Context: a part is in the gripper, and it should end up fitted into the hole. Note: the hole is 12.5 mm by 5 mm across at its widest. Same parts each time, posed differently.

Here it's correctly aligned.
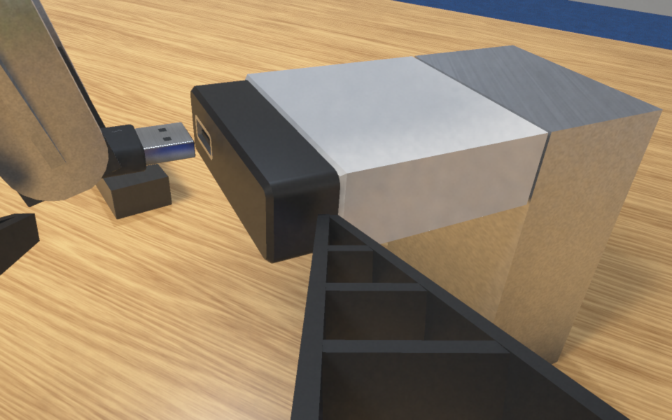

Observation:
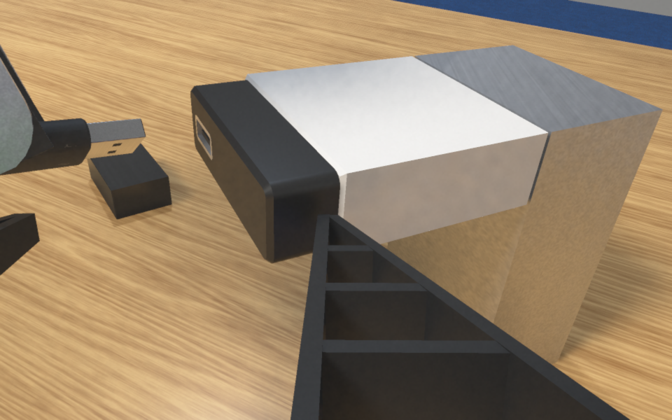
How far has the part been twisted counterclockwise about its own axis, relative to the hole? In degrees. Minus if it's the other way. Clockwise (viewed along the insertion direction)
42
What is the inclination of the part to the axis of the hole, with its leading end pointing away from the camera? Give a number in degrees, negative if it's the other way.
12
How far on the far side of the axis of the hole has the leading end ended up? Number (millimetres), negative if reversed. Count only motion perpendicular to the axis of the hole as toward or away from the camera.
-5
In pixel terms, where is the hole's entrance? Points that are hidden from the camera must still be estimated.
(203, 136)

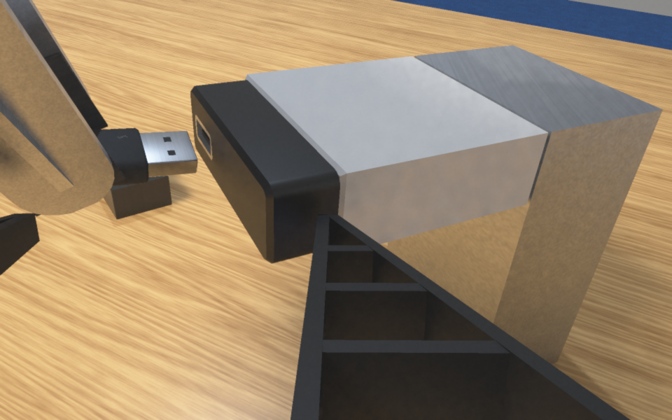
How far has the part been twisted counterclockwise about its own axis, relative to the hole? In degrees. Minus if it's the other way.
-13
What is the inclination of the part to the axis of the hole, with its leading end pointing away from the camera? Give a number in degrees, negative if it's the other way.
1
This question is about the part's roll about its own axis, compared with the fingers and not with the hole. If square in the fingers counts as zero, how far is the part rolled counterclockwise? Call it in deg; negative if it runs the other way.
4
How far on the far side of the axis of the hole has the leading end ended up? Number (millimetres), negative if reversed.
2
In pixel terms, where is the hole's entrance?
(203, 136)

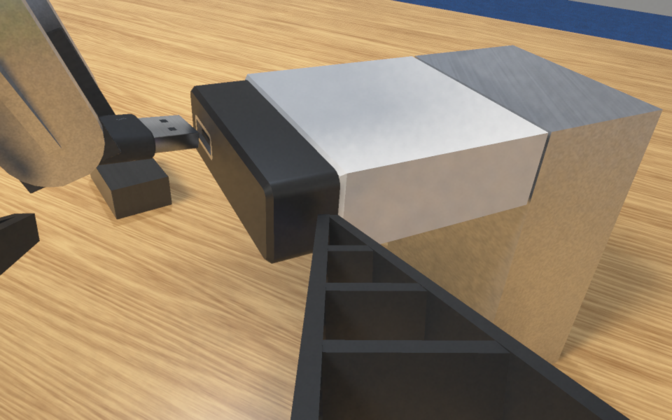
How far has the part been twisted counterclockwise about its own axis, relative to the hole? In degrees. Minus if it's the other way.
0
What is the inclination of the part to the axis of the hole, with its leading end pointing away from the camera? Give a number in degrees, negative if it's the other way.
13
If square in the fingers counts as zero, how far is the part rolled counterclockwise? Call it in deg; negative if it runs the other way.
2
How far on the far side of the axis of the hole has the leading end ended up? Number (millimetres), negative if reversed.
5
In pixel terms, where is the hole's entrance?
(203, 136)

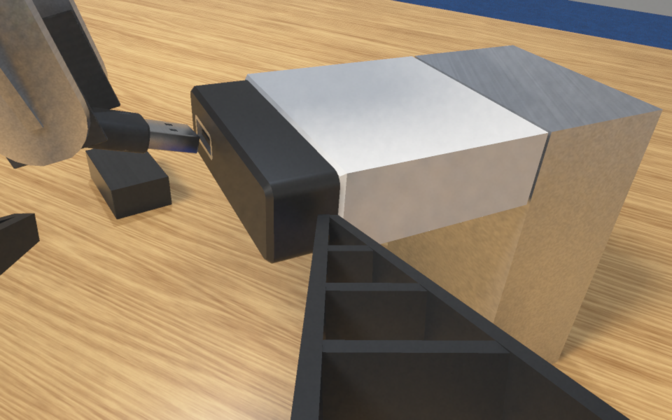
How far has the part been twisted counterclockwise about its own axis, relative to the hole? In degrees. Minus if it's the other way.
9
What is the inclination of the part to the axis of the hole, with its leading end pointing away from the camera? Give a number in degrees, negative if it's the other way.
5
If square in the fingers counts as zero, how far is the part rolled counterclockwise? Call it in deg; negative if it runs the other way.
14
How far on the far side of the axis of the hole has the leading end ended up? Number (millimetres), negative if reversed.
0
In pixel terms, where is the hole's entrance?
(203, 136)

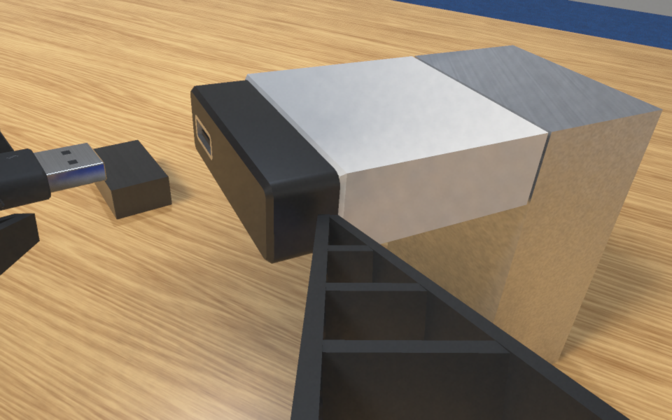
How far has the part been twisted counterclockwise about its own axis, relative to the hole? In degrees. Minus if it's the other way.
1
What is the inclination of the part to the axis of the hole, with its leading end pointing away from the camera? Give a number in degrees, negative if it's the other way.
10
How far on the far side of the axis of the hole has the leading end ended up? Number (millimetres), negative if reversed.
-3
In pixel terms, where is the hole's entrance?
(203, 136)

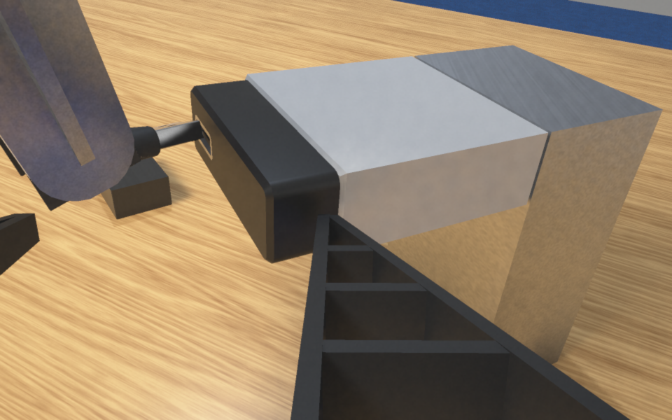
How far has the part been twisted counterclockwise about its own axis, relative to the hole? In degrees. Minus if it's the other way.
23
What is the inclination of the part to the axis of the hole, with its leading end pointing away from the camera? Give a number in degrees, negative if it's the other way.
15
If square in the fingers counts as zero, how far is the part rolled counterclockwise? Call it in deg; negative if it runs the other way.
23
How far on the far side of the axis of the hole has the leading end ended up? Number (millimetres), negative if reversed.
-1
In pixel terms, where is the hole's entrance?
(203, 136)

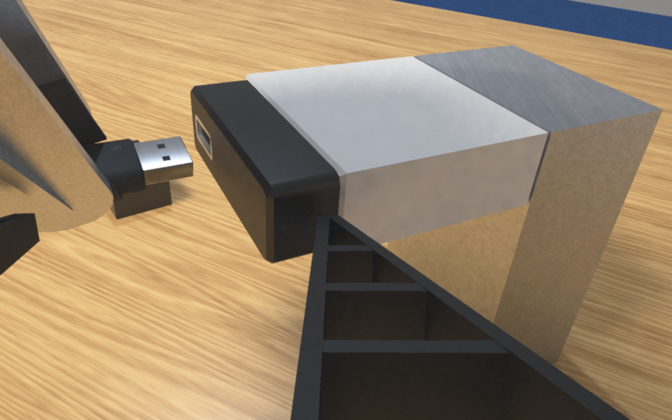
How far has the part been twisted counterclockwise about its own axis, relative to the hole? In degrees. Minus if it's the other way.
-9
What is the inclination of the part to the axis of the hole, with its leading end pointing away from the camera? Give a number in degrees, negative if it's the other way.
0
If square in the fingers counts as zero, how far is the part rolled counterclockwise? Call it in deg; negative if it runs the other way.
20
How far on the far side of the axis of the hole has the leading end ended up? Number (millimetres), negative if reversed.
2
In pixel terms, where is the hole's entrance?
(203, 136)
